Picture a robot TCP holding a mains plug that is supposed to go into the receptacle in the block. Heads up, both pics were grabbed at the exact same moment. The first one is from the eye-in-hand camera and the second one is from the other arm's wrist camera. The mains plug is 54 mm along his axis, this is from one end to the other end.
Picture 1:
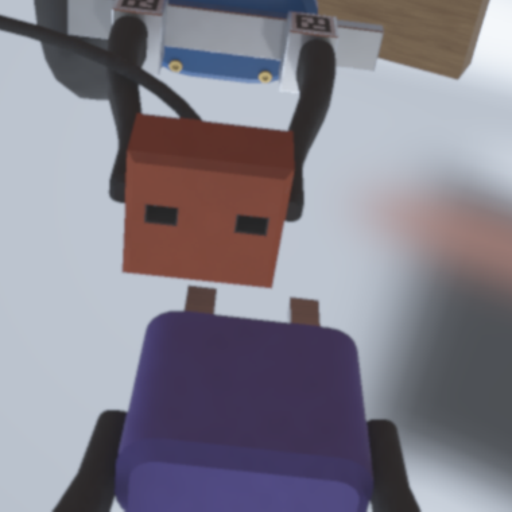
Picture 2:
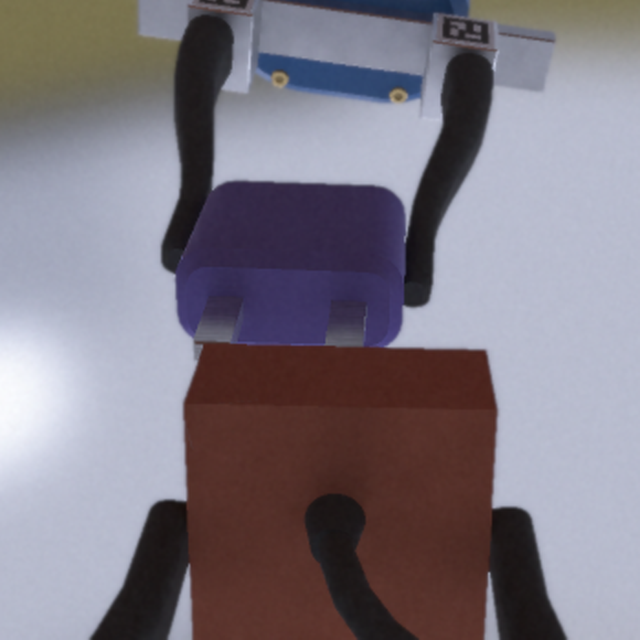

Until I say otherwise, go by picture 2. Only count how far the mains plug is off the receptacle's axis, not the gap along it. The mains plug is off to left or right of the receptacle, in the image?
Left
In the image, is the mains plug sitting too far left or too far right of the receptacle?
Left
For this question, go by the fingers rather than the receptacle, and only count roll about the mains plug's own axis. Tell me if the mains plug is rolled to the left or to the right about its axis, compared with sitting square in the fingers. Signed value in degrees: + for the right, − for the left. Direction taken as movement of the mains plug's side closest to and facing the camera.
-6.4
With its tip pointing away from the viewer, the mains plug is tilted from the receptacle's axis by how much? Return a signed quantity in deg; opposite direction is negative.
5.2
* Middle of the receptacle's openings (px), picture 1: [206, 220]
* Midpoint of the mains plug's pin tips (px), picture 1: [252, 298]
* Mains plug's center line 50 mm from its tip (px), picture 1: [243, 484]
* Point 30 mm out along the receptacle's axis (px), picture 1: [197, 305]
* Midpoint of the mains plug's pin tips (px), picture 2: [277, 355]
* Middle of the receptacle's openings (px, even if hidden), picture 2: [341, 442]
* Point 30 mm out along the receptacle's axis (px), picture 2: [348, 351]
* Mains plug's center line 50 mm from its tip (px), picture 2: [304, 230]
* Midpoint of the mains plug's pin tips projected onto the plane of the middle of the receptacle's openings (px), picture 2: [260, 437]
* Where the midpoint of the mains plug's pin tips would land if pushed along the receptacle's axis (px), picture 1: [254, 223]
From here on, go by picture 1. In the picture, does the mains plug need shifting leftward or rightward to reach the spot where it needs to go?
It needs shifting leftward.
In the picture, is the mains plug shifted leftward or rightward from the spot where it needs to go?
It's shifted rightward.
